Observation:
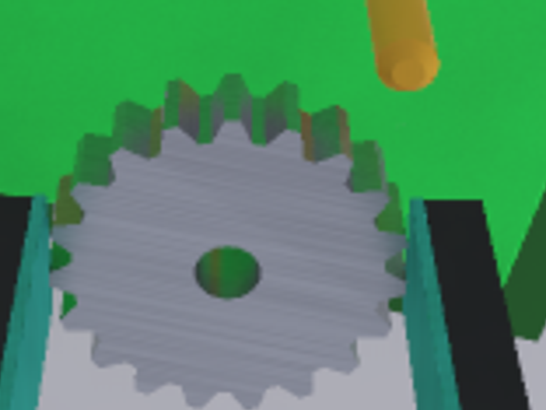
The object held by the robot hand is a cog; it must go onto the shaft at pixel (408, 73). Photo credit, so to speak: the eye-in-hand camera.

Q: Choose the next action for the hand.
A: Move the cog 19.1 mm right and 15.2 mm to the near side. Then slide it straight on.
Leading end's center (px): [227, 219]
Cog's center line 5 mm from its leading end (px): [227, 252]
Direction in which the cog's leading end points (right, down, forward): [0.01, -0.42, 0.91]
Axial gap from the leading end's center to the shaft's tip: 1.1 mm
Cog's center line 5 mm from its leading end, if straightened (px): [227, 252]
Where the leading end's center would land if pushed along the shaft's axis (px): [227, 213]
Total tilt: 0°
